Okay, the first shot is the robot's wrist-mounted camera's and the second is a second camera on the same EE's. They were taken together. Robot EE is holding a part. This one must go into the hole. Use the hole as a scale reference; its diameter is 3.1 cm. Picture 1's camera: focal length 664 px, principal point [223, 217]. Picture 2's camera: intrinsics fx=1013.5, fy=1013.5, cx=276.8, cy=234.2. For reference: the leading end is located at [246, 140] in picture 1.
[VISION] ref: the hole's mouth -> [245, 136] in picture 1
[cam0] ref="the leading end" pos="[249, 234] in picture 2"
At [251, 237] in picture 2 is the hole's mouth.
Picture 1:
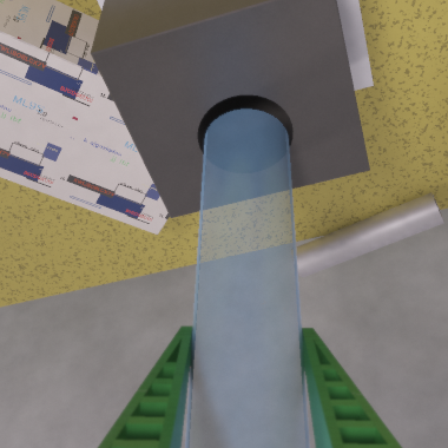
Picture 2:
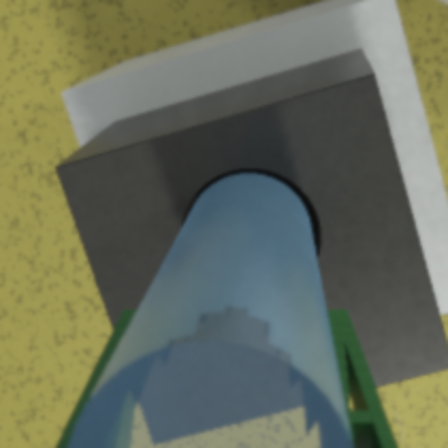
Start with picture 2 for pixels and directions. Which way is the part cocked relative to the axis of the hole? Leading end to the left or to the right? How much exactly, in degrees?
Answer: 1° left
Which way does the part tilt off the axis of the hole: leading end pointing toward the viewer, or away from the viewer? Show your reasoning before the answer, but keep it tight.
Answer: If it were straight, the part would be seen about 15° from end-on
It's seen about 10° from end-on
Its tail end leans 15 - 10 = 5° toward the viewer, so its leading end points away from the viewer
Answer: Away
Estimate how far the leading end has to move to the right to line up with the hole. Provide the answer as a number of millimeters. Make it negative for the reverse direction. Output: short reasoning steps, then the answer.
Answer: Leading end at [249, 234], hole at [251, 237]
Gap along the axis ≈ 1.2 mm
Pushed straight in, it lands at [249, 233]
Its miss has a component of 2.5 px to the left
Scale that way ≈ 4.57 px/mm
Offset = 2.5 / 4.57 = 0.5 mm
Answer: +0.5
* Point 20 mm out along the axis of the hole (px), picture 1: [248, 174]
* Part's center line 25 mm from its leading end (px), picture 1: [246, 195]
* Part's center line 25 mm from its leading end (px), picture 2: [245, 257]
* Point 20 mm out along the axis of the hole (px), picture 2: [244, 263]
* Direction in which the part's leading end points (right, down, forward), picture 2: [0.00, -0.18, 0.98]
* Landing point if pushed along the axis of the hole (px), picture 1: [246, 138]
